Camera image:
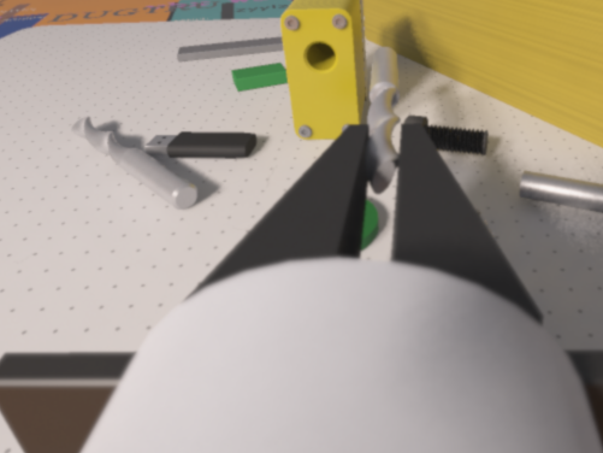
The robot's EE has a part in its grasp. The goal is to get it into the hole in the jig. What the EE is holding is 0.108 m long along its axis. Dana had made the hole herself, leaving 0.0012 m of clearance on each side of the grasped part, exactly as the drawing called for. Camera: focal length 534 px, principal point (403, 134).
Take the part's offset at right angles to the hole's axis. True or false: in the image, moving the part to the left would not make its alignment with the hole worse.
True

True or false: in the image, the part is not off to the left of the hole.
True

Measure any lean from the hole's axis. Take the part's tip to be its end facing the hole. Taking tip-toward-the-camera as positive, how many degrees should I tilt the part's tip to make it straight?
2 degrees

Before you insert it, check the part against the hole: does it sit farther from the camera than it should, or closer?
Closer
